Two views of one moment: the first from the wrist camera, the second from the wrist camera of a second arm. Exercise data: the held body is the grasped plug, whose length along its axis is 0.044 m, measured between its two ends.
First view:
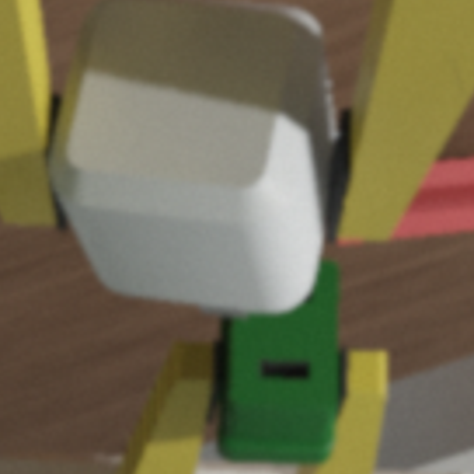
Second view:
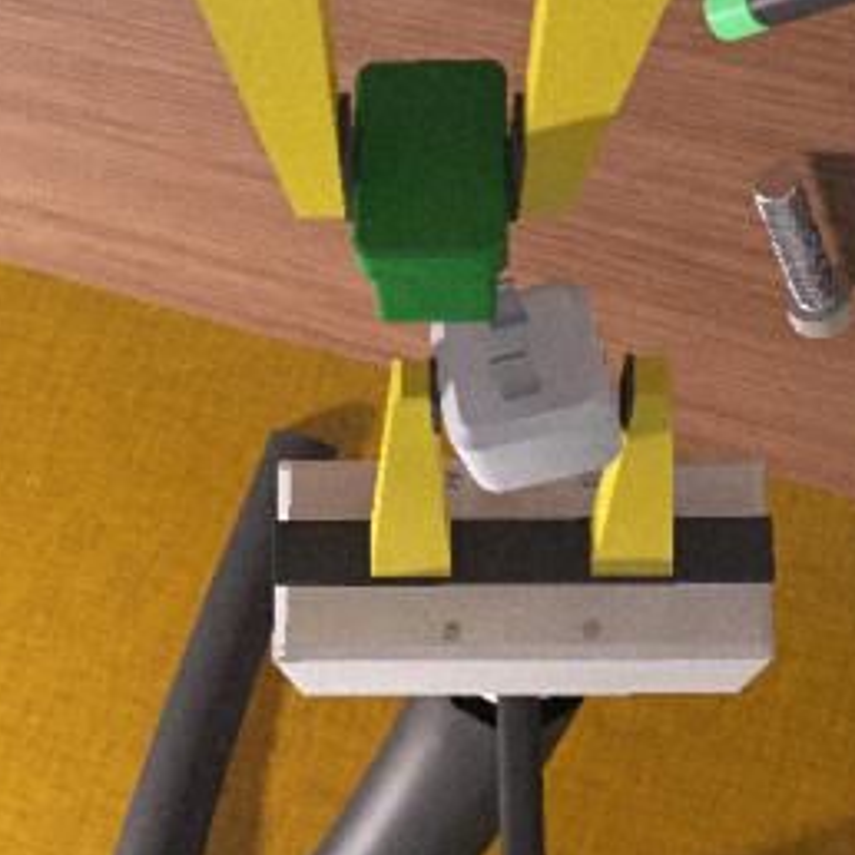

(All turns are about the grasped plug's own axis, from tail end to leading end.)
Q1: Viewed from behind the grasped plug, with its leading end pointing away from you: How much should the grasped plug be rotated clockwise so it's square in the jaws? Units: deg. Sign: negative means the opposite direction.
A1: -10
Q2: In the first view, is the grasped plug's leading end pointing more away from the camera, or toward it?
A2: Away
